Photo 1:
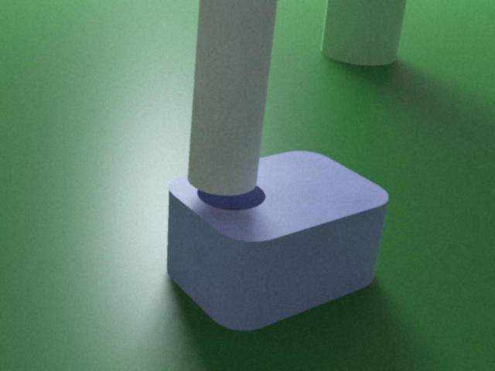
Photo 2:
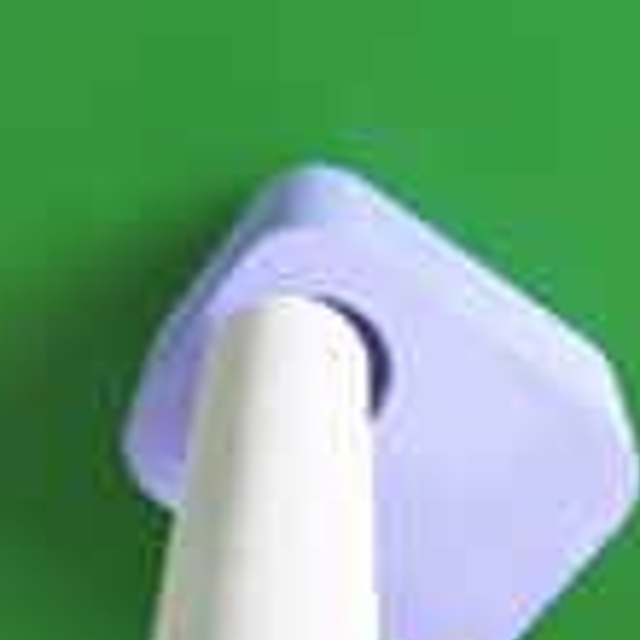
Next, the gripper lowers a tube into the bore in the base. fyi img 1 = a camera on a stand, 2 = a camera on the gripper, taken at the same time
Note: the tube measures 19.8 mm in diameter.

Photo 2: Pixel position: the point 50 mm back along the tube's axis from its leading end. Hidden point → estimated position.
(269, 573)

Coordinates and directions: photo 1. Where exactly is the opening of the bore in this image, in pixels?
(231, 193)

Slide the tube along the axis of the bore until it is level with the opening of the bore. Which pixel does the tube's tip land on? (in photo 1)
(221, 196)

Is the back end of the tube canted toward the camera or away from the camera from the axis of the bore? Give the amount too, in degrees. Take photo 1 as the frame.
away, 1°

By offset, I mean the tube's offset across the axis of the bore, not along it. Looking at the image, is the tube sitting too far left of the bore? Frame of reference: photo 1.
Yes

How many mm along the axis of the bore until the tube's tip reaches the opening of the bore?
5.4 mm

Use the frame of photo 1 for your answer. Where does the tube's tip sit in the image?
(222, 180)

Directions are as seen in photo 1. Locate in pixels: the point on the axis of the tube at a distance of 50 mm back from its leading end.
(238, 2)

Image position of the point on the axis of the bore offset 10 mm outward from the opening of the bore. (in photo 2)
(308, 402)

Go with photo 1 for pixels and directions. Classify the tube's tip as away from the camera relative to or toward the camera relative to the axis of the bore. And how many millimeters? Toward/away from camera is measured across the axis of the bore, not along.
toward, 2.3 mm

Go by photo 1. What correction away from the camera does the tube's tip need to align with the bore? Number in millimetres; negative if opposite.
+2.3

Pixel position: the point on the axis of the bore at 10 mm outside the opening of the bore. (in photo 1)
(233, 162)

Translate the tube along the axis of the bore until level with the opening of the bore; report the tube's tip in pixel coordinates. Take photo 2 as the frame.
(286, 356)

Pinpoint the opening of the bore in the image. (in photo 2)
(311, 371)

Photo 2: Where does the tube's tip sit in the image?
(283, 372)

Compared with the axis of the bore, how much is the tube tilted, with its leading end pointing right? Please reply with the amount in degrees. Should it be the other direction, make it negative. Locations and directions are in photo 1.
-1

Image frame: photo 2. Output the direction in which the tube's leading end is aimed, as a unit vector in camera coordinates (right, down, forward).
[0.05, -0.58, 0.82]
